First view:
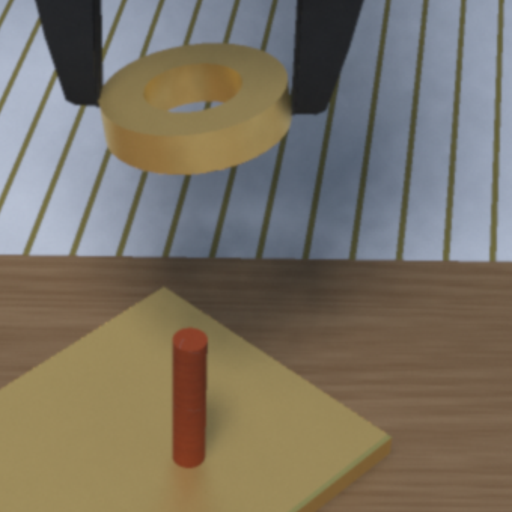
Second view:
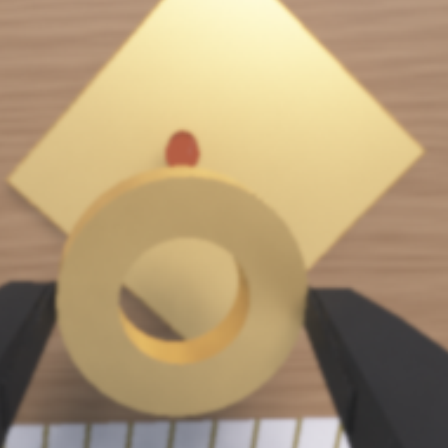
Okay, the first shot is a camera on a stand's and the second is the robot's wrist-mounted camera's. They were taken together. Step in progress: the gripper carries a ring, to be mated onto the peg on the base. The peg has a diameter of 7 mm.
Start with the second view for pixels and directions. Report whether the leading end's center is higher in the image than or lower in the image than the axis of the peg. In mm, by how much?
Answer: lower, 17 mm

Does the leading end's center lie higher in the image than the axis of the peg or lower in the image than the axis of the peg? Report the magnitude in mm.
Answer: lower, 17 mm

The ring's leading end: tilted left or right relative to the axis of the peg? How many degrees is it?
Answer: left, 8°

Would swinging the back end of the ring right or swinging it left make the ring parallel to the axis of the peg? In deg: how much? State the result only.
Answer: left, 8°

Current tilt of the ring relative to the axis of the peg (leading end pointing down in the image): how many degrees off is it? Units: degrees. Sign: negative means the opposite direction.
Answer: -5

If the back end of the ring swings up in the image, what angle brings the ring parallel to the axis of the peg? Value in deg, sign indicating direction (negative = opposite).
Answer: 5
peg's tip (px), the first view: (190, 339)
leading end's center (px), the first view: (198, 125)
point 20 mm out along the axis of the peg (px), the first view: (190, 260)
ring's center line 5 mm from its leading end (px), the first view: (195, 102)
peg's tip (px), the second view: (182, 154)
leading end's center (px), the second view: (177, 284)
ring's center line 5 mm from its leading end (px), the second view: (181, 295)
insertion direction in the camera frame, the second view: [0.00, -0.26, 0.97]
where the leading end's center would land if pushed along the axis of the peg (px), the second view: (179, 239)
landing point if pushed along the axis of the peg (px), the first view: (196, 284)

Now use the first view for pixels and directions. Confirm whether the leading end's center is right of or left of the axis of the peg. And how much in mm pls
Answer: right, 1 mm
